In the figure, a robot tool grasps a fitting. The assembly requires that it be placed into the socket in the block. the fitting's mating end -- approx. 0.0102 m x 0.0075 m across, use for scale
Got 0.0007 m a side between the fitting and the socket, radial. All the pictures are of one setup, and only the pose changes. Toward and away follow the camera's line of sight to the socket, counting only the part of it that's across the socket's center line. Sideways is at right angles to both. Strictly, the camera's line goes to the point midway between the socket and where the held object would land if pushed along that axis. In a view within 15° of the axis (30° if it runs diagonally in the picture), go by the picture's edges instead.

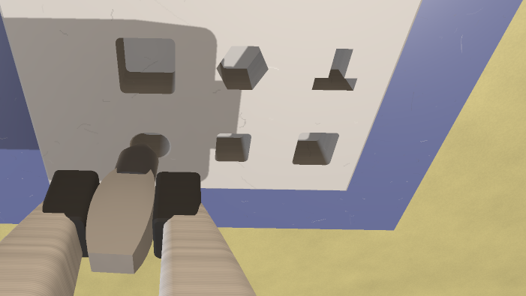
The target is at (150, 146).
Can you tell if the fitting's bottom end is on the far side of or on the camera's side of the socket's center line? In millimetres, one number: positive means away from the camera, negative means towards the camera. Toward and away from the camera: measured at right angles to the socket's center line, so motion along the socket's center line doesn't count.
-7
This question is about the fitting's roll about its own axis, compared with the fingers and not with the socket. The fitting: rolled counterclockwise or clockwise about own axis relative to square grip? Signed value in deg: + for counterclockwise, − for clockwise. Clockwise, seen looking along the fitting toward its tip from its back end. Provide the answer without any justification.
0
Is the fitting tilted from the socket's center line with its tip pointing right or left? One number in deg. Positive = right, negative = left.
3
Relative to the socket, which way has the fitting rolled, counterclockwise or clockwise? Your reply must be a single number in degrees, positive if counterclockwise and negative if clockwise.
0

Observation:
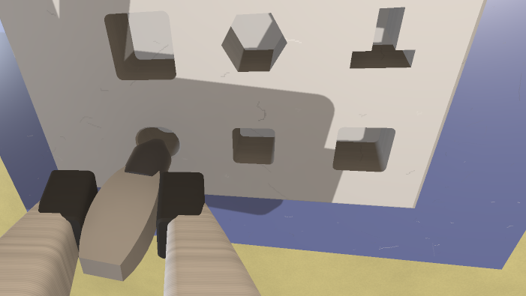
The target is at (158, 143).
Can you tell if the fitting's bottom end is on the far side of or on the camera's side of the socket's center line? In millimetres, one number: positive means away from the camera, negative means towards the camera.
0
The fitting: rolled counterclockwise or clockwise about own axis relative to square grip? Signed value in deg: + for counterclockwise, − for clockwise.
0
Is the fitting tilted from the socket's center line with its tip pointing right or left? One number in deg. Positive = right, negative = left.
-3
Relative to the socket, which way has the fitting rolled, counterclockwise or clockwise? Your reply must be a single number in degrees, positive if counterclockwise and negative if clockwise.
-8

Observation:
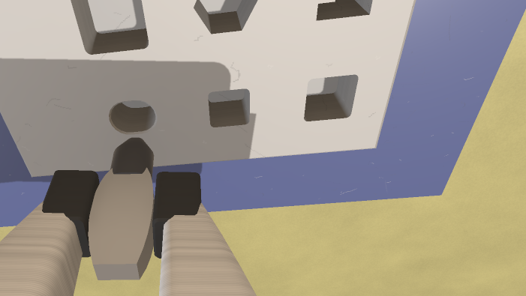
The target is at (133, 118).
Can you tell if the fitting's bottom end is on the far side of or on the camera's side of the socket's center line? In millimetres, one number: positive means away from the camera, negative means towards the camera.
5
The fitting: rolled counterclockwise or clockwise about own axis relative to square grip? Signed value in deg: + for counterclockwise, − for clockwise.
2
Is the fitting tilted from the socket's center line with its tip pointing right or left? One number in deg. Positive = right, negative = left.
-1
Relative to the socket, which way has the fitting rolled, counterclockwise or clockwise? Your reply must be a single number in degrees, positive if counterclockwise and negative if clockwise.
-5

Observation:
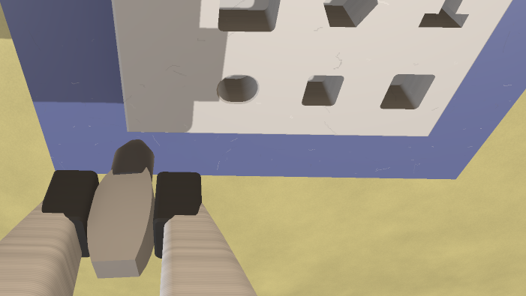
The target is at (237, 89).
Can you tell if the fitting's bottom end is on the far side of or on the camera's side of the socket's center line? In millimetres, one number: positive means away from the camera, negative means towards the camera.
3
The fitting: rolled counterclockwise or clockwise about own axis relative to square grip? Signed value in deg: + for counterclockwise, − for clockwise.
6
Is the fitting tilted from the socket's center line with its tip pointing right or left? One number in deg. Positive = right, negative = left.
0
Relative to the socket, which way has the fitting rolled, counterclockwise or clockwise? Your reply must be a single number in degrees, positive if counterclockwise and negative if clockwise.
6
